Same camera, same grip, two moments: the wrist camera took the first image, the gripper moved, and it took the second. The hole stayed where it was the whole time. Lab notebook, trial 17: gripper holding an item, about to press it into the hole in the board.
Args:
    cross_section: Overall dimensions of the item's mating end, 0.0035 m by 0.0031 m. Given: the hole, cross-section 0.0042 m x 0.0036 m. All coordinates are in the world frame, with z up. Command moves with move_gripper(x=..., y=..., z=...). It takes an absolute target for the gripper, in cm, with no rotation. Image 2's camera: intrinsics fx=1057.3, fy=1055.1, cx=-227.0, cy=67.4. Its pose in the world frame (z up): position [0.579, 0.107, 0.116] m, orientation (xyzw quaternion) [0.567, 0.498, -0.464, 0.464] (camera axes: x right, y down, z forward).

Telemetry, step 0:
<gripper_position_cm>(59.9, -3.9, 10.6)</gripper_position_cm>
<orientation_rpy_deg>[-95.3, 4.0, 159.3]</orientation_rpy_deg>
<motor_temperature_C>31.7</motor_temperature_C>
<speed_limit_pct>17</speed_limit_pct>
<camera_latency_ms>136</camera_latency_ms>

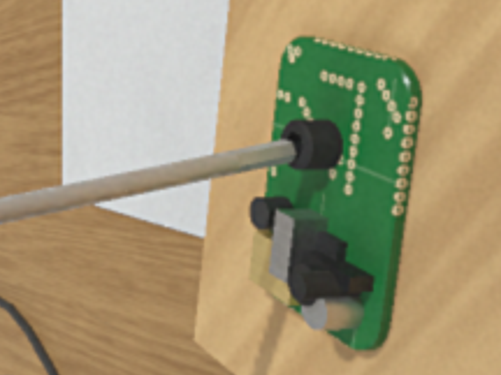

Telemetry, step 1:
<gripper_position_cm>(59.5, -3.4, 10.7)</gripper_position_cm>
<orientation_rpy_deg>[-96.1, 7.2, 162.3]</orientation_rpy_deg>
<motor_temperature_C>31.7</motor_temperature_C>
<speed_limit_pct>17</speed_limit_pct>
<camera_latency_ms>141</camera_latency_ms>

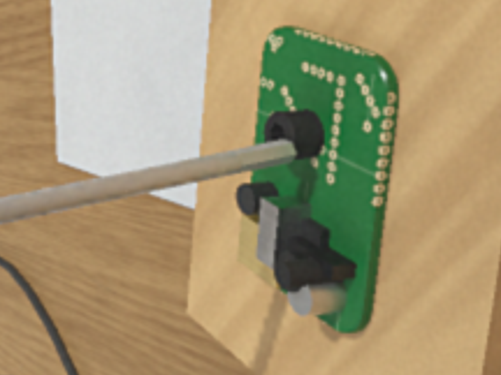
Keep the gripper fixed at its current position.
move_gripper(x=59.5, y=-3.4, z=10.7)
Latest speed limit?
17%
